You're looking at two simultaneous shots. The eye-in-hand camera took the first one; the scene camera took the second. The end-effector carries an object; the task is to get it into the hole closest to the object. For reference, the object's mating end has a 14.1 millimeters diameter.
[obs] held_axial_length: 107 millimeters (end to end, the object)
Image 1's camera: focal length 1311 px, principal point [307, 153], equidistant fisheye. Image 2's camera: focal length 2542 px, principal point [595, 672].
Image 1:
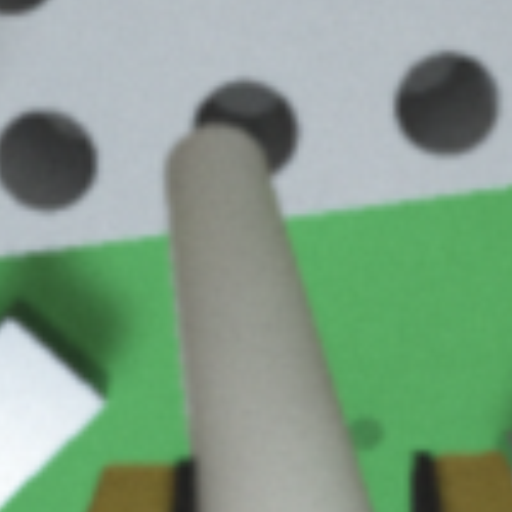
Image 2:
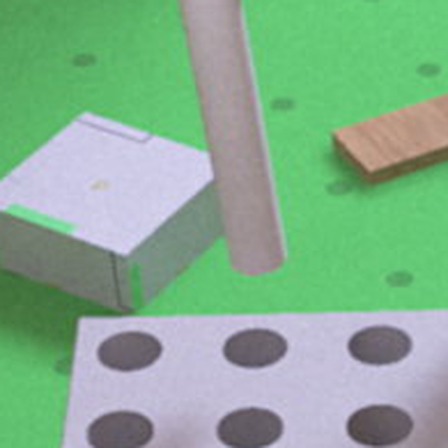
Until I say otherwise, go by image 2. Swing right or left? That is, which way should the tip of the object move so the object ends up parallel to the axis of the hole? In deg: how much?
4° left
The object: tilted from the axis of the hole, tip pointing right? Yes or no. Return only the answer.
yes
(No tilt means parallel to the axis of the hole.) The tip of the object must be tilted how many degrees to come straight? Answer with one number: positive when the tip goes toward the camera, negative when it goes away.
-7°
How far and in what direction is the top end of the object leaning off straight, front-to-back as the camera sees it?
7° away from the camera
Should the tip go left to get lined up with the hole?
yes
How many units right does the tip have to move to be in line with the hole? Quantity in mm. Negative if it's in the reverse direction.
-3
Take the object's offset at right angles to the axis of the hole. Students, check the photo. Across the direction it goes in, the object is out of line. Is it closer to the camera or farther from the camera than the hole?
Closer
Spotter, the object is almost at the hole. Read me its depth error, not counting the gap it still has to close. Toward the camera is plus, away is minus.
+3 mm
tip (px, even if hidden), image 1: [214, 172]
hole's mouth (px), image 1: [244, 132]
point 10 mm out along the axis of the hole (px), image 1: [244, 149]
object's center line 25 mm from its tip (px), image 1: [230, 249]
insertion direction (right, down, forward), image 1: [-0.04, -0.26, 0.97]
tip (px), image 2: [259, 262]
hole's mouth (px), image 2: [255, 348]
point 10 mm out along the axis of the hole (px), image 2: [251, 316]
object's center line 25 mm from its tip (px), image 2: [242, 171]
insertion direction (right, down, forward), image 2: [-0.01, 0.70, 0.71]
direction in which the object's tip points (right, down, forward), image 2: [0.08, 0.77, 0.64]
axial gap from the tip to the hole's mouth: 29 mm
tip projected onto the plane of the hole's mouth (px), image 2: [268, 353]
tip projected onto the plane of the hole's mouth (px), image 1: [220, 122]
